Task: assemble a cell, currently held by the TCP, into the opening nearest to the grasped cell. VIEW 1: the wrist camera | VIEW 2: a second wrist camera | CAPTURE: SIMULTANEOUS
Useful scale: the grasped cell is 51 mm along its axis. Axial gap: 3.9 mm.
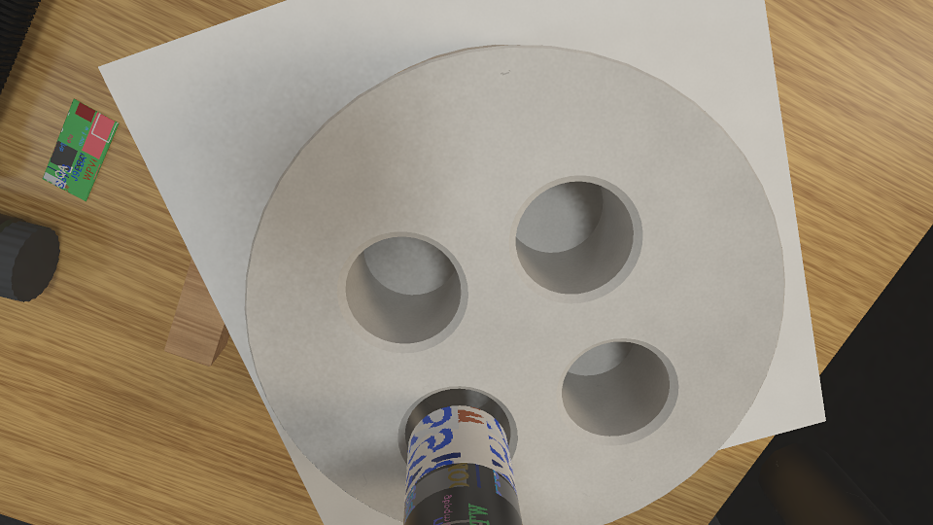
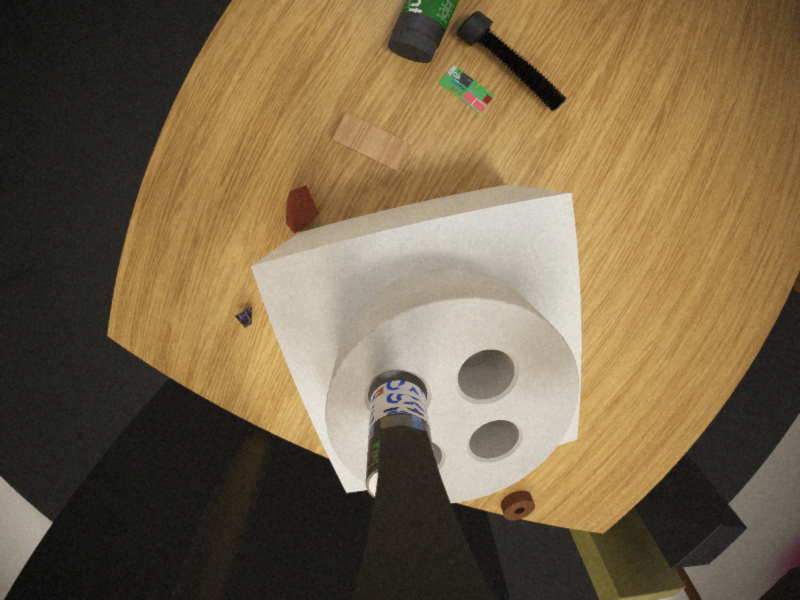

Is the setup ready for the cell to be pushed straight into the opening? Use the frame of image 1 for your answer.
Yes. It's lined up and straight, so guide it straight in.

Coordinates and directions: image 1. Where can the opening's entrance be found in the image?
(457, 438)

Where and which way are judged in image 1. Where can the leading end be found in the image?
(458, 447)

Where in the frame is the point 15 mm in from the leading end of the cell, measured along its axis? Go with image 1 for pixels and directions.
(460, 486)

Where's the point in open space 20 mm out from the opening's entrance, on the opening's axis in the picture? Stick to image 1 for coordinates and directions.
(458, 489)

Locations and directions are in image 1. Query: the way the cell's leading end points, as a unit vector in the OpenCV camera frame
[-0.05, -0.33, 0.94]

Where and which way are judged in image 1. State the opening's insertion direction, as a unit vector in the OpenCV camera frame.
[-0.02, -0.33, 0.94]

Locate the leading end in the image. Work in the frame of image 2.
(398, 402)

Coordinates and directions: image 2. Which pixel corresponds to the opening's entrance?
(397, 398)

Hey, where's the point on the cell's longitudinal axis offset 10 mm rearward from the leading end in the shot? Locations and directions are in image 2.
(398, 416)

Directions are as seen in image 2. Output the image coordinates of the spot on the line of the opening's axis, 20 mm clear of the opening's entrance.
(399, 424)

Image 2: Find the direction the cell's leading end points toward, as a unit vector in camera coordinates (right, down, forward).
[-0.03, -0.36, 0.93]

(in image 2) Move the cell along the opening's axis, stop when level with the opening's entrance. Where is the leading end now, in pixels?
(397, 398)

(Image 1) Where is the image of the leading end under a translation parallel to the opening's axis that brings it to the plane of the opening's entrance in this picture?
(457, 438)

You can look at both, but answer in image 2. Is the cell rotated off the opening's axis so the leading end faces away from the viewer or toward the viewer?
toward

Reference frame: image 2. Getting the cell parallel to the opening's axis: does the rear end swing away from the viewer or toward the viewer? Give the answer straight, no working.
toward
